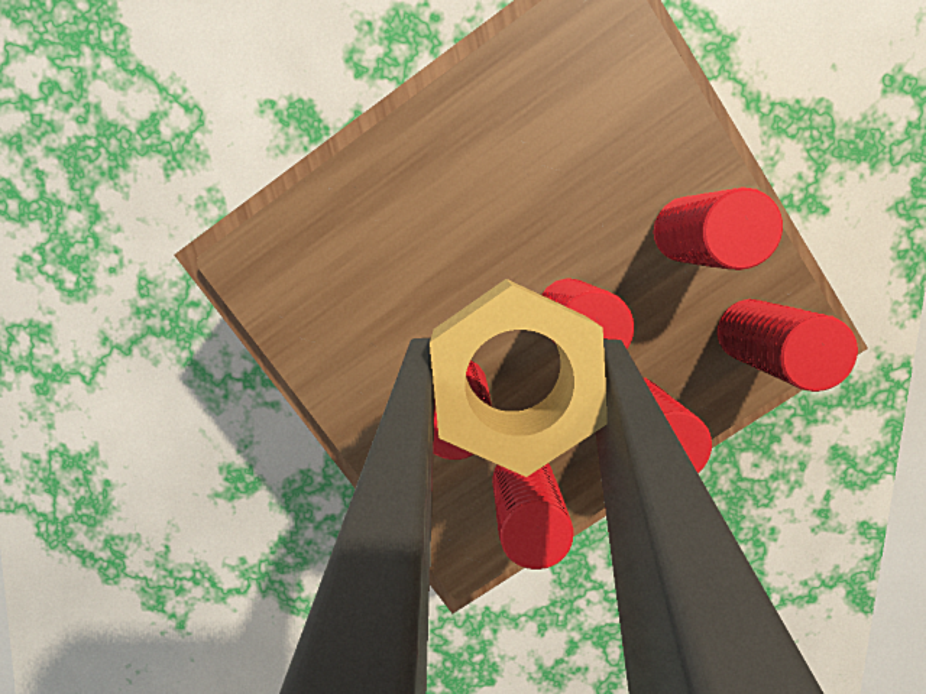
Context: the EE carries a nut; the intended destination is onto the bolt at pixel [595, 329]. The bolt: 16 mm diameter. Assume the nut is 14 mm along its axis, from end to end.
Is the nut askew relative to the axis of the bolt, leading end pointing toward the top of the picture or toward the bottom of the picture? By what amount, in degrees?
0 deg
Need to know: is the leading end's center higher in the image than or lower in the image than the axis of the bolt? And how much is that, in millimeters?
lower, 3 mm
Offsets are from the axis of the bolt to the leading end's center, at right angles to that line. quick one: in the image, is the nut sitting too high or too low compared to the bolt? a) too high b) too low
b
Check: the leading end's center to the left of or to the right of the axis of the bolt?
left
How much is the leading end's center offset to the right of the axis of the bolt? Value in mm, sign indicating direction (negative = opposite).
-18
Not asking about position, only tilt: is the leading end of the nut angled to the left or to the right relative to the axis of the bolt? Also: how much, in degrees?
0 deg
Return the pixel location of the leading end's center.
[512, 365]
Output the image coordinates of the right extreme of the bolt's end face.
[632, 329]
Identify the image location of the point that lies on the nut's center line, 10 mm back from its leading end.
[517, 378]
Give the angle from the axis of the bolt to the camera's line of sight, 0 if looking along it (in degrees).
15 deg
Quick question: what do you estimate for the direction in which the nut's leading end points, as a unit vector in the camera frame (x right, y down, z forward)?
[0.00, -0.18, 0.98]
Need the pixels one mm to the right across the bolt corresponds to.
5.1
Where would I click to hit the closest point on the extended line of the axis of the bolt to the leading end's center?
[617, 345]
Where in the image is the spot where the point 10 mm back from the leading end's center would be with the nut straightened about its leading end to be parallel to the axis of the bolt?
[517, 378]
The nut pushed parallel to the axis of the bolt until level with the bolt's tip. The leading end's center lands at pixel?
[505, 346]
